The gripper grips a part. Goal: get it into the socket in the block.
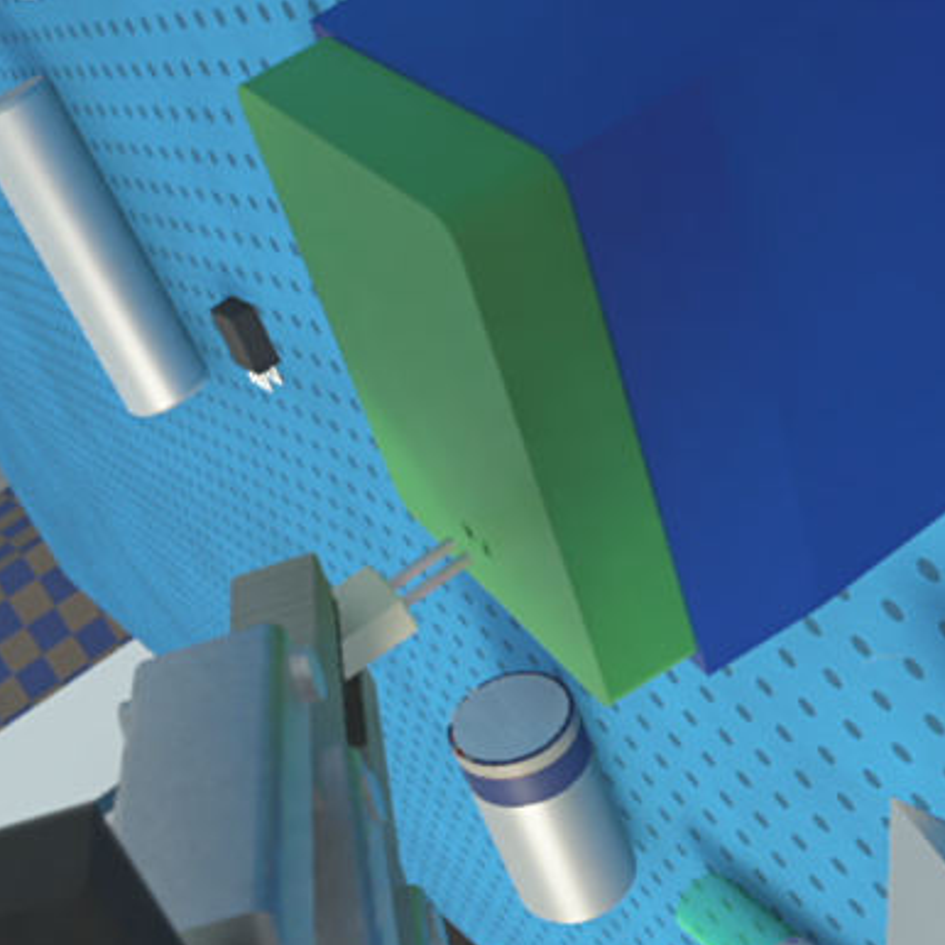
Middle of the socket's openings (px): [476, 539]
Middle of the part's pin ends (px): [461, 548]
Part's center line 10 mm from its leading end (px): [383, 603]
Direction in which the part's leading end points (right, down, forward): [0.82, -0.57, 0.04]
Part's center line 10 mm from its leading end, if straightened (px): [380, 597]
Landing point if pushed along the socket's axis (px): [470, 543]
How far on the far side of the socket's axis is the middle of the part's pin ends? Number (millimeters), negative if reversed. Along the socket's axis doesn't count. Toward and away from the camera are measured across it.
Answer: 3.0
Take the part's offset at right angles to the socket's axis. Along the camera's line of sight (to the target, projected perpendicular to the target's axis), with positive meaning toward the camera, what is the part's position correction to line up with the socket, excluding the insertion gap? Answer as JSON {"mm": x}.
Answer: {"mm": 3.0}
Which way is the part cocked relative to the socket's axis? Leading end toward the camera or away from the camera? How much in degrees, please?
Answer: Toward, 3°
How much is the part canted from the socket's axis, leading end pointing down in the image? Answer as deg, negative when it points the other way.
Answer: -4
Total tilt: 5°
